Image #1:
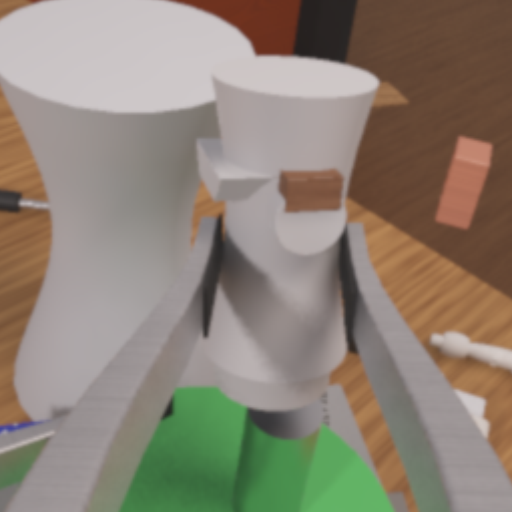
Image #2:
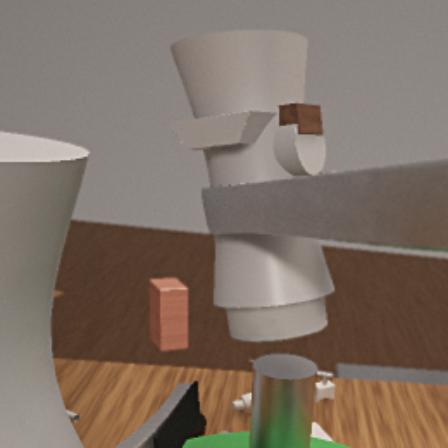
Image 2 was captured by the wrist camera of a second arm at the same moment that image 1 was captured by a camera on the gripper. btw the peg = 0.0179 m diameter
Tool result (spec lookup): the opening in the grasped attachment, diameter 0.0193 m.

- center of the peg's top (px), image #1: (285, 408)
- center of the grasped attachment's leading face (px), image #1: (271, 375)
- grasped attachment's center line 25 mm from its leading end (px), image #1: (279, 274)
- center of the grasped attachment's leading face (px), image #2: (279, 329)
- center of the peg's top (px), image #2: (285, 366)
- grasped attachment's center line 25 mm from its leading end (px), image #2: (265, 232)
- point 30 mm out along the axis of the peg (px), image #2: (293, 259)
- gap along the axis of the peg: 12 mm
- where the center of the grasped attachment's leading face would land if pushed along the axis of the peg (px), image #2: (276, 371)
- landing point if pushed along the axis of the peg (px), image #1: (264, 411)
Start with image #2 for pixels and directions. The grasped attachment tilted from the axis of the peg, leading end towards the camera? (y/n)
yes
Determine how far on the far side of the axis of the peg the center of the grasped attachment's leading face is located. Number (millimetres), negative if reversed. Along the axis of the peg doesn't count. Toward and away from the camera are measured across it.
-4
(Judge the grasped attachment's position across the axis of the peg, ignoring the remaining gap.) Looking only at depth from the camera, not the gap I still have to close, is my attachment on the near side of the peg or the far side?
It's on the near side.
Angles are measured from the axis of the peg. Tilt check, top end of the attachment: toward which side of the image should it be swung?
Right
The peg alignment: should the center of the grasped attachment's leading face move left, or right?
right
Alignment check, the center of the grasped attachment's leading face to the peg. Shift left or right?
right
